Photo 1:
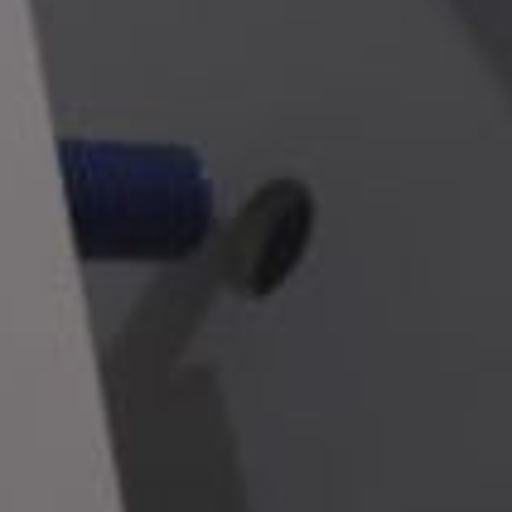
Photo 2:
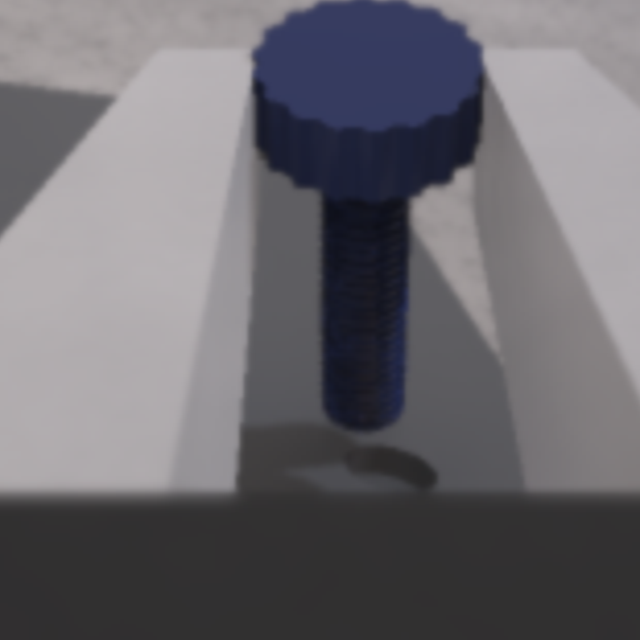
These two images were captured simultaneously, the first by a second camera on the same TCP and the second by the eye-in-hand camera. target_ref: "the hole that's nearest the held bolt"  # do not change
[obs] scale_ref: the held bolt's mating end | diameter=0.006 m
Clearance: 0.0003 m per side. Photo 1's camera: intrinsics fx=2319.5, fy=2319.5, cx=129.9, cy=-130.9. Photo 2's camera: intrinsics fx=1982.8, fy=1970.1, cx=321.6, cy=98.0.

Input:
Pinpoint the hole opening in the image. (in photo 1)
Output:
(266, 237)

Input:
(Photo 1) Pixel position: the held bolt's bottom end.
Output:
(178, 203)

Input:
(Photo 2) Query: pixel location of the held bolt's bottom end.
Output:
(362, 404)

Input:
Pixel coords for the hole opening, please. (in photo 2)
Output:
(391, 468)

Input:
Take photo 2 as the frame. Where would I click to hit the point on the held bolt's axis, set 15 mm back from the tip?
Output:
(365, 241)

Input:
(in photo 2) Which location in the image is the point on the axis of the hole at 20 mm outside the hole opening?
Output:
(455, 201)

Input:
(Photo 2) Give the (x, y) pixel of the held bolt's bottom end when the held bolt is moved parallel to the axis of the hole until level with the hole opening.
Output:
(353, 444)

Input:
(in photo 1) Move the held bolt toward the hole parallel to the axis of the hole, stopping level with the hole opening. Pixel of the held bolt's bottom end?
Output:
(224, 228)

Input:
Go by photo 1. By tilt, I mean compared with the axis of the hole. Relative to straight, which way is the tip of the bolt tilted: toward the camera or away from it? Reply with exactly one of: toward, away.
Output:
away

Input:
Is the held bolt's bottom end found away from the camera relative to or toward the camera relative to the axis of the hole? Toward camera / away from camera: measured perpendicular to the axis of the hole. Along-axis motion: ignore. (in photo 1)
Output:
Away

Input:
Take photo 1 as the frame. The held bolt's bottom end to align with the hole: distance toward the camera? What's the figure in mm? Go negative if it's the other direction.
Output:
3.7

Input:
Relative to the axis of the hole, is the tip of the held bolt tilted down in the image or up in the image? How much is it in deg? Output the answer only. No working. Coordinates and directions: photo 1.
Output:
20° up

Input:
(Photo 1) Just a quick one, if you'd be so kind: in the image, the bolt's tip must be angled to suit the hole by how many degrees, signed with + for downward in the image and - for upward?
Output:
+20°

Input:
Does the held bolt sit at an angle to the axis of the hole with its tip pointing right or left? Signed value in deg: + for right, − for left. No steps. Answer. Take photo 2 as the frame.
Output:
8

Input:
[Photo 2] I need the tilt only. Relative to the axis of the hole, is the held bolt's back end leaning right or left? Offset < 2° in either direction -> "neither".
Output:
Left
